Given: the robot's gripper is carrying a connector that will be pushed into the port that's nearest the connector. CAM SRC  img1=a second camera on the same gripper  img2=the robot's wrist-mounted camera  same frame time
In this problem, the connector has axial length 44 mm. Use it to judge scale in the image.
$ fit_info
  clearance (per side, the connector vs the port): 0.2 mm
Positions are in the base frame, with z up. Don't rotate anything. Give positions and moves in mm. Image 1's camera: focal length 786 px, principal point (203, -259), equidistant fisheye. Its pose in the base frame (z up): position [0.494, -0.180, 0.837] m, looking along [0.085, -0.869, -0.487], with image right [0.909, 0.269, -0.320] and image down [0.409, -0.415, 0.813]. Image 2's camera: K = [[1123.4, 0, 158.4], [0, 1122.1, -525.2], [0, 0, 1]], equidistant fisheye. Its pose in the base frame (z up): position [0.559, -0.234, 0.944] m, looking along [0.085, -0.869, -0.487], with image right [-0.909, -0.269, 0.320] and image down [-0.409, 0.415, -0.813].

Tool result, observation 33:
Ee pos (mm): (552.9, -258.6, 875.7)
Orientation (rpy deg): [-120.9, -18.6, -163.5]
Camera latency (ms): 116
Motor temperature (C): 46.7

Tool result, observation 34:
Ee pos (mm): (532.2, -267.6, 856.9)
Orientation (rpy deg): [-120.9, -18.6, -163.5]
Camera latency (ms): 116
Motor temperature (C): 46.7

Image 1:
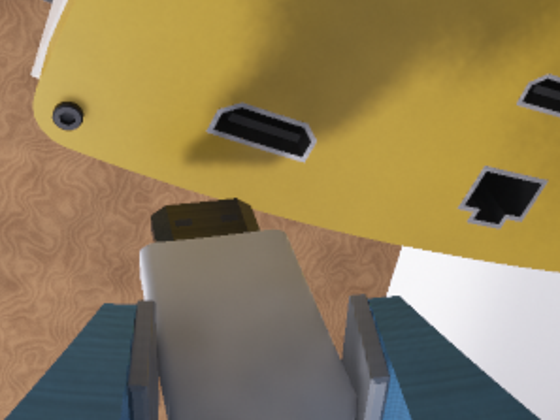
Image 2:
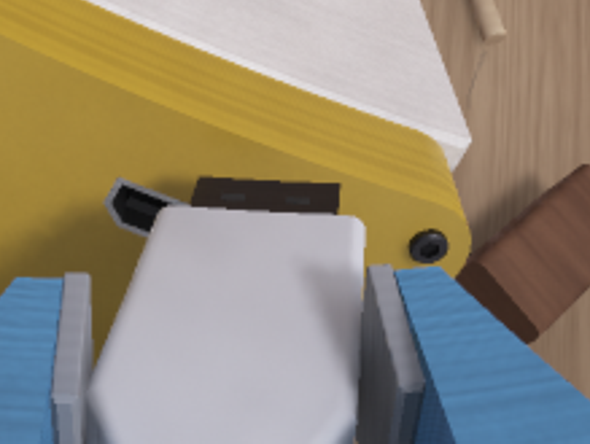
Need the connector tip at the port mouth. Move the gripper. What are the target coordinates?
(537.5, -268.0, 842.7)
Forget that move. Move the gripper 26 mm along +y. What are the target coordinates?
(532.2, -241.6, 856.9)
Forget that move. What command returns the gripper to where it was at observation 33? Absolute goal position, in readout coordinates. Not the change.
(552.9, -258.6, 875.7)
